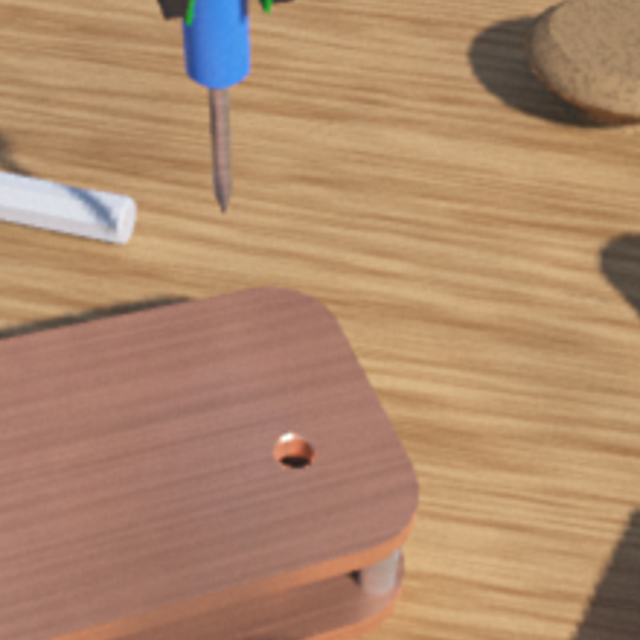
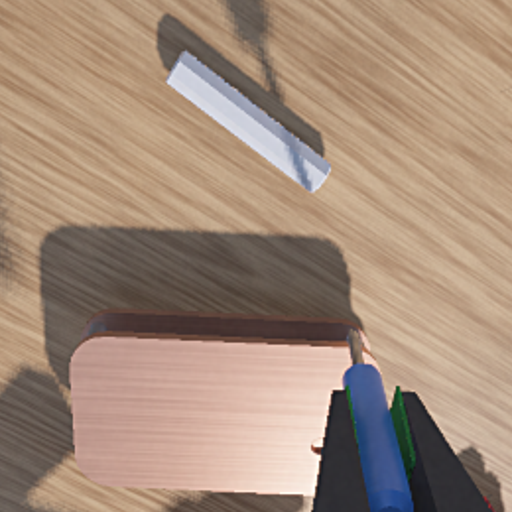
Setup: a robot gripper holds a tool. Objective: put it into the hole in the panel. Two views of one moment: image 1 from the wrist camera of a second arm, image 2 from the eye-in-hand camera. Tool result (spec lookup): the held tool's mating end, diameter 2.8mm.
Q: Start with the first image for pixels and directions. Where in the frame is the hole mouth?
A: (294, 451)

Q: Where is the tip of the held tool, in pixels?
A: (223, 213)

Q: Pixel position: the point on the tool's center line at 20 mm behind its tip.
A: (219, 105)

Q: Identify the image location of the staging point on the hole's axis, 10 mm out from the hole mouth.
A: (298, 401)

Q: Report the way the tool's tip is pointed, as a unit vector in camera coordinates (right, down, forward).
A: [-0.03, 0.68, 0.73]

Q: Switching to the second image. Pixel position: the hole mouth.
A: (320, 446)

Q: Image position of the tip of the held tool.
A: (351, 329)

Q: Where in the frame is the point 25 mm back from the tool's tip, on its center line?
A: (360, 377)

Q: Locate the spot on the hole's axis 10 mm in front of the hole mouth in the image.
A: (324, 465)

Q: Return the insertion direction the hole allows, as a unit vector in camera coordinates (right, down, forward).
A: [0.01, -0.51, 0.86]

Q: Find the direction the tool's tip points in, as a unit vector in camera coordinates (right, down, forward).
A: [0.07, -0.54, 0.84]

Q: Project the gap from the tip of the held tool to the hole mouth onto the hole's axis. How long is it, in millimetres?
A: 8 mm

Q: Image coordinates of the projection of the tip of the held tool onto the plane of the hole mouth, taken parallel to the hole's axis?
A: (346, 317)

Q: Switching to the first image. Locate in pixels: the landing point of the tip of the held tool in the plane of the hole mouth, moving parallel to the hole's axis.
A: (223, 253)

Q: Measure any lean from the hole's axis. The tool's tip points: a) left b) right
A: b

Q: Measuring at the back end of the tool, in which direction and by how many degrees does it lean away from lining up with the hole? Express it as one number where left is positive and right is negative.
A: +2°

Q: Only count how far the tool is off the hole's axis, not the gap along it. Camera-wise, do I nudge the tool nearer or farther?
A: nearer

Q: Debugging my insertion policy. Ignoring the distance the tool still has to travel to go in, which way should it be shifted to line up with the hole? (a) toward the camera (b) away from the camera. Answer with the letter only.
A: a

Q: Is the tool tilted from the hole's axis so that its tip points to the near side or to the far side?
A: far side

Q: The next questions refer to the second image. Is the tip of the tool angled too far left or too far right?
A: Too far right

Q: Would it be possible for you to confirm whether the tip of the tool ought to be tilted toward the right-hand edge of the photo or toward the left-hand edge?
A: It ought to be tilted toward the left-hand edge.

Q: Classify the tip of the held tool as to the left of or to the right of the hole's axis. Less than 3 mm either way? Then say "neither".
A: right

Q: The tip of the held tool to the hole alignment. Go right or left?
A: left

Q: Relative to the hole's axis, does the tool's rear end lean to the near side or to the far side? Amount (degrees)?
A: 1° to the far side

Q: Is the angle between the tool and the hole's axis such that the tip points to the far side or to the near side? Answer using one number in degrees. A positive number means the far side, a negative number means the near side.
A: -1
